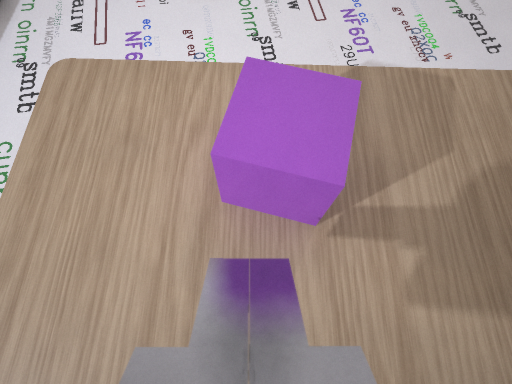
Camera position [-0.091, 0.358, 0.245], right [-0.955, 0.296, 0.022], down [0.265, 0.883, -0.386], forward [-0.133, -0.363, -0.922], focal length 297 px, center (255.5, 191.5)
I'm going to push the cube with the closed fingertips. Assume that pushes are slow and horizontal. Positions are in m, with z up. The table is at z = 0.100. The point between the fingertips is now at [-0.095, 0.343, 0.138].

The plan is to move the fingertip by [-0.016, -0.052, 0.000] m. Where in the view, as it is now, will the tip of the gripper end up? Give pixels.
[248, 138]

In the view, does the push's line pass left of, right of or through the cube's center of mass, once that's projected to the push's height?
Left of it

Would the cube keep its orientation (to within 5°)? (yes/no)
no
